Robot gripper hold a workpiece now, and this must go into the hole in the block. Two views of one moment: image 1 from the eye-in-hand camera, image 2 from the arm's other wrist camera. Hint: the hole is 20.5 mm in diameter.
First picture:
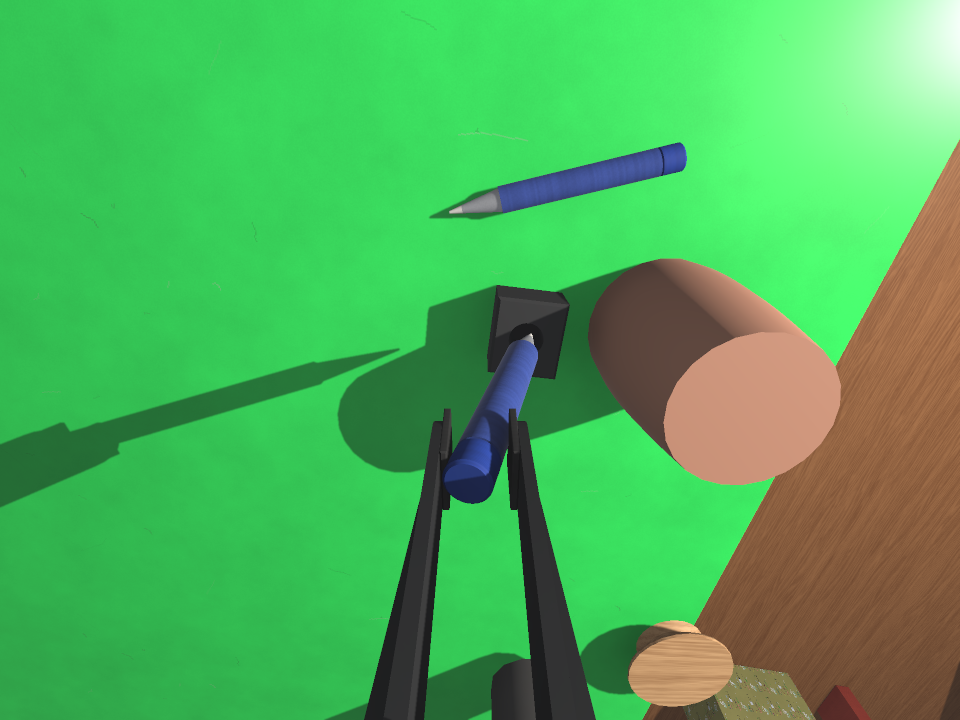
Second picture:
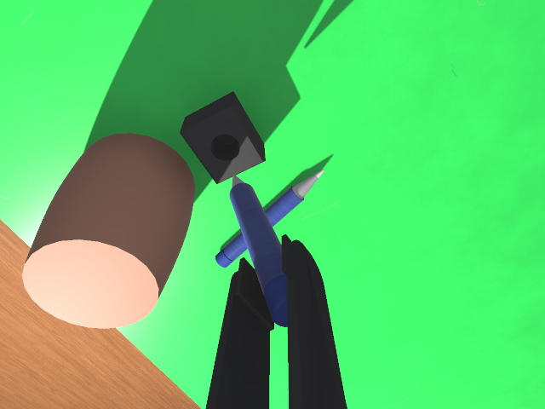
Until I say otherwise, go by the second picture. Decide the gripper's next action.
Tilt the workpiece's back end 10 deg to the left and 9 deg further from the camera, pivoting on its leading end. Move the workpiece 0.0072 m to the left and 0.0083 m nearer to the camera. Then push it straight in.
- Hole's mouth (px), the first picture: (526, 339)
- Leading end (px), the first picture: (530, 334)
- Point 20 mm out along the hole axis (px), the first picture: (529, 352)
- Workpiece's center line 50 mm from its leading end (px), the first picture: (515, 371)
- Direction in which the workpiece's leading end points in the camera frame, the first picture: [0.23, -0.37, 0.90]
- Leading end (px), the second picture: (234, 175)
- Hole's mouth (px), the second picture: (225, 147)
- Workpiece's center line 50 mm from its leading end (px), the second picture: (248, 210)
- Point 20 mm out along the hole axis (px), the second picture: (223, 161)
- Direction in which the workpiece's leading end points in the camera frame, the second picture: [-0.26, -0.45, 0.86]
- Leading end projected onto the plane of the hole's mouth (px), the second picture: (234, 159)
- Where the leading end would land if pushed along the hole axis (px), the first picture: (526, 321)

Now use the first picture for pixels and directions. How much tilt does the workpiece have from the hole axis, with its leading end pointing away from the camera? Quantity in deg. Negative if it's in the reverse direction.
4

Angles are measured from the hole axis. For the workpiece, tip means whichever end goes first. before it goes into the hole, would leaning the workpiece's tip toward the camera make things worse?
no
